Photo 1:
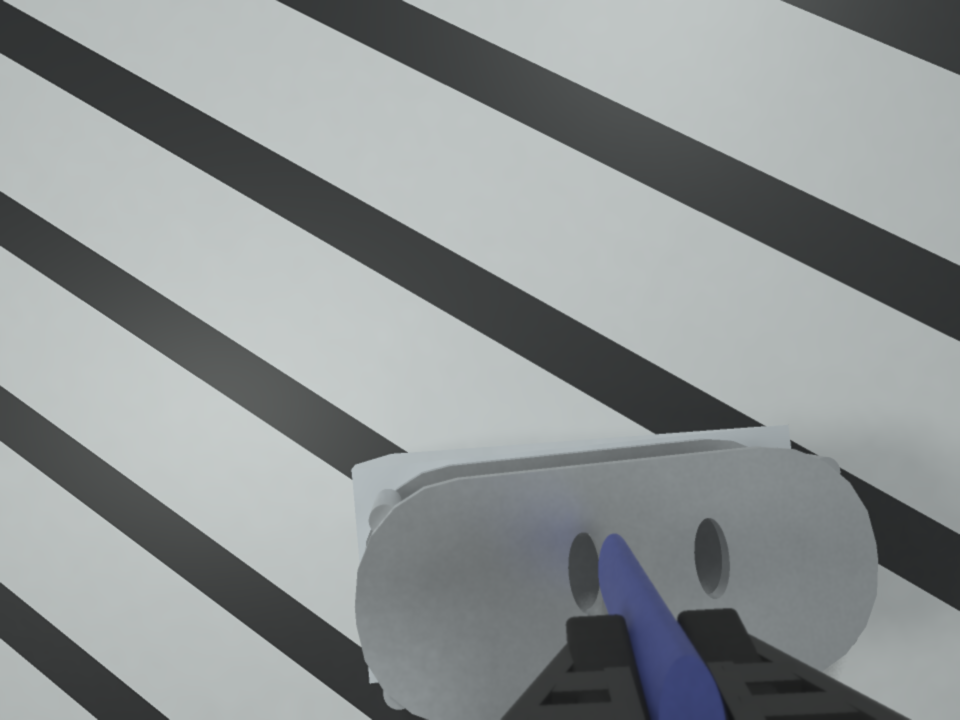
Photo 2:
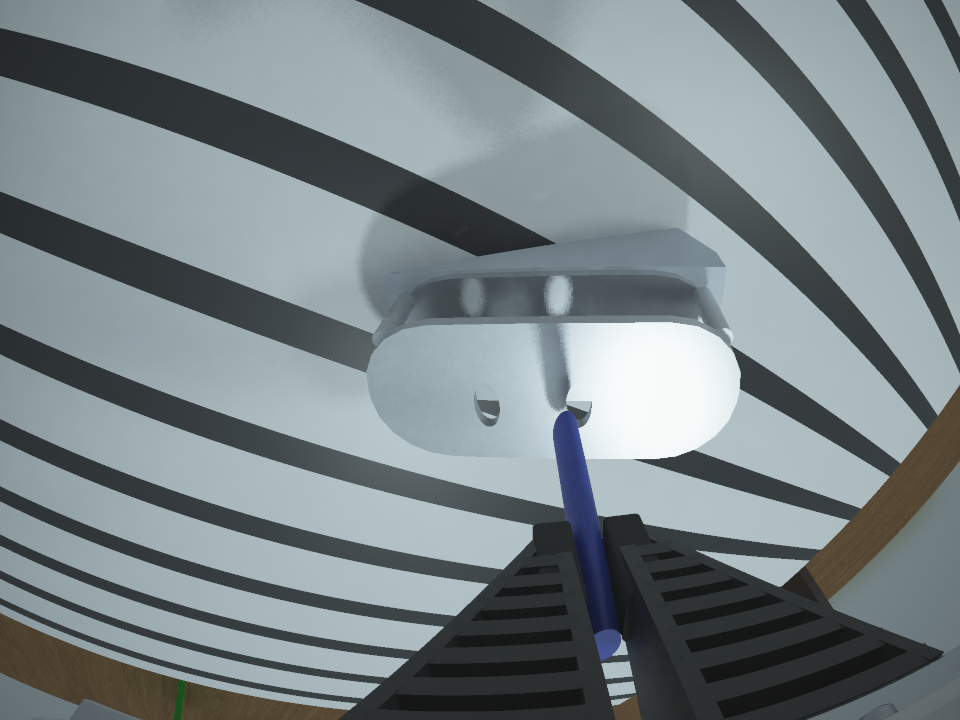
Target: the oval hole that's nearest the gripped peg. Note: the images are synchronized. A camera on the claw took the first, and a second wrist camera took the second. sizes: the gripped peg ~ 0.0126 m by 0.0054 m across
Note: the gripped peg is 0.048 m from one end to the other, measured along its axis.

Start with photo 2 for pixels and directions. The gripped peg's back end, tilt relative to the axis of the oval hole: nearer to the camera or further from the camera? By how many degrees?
0°
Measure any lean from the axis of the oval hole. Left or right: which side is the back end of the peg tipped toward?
Right
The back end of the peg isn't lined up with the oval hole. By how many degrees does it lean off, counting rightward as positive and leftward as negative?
+9°
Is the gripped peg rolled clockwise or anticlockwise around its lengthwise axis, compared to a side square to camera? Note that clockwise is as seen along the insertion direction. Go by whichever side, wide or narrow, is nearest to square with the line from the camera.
clockwise
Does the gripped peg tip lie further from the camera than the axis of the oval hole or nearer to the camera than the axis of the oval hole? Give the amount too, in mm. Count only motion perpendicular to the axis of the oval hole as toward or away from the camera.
further, 1.2 mm
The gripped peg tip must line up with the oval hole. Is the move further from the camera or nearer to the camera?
nearer
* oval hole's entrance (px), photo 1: (586, 573)
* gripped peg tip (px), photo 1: (617, 576)
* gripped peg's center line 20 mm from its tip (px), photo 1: (638, 620)
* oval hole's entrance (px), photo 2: (578, 406)
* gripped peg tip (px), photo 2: (565, 433)
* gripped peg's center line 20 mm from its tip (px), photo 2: (579, 506)
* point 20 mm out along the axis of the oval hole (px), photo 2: (578, 472)
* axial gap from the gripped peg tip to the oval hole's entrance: 7.7 mm
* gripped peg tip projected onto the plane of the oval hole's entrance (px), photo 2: (566, 410)
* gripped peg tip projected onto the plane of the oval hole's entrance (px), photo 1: (603, 563)
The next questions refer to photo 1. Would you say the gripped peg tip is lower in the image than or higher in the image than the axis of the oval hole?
higher
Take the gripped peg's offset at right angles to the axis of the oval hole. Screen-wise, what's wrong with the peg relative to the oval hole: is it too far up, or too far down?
It's too far up on the screen.
